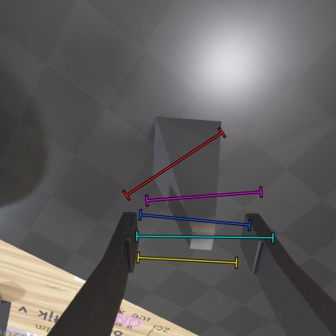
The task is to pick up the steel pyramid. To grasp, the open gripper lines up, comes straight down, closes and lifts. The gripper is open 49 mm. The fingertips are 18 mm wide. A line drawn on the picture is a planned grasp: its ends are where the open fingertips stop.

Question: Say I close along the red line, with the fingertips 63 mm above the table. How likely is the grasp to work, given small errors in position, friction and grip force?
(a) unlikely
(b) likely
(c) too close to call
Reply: a
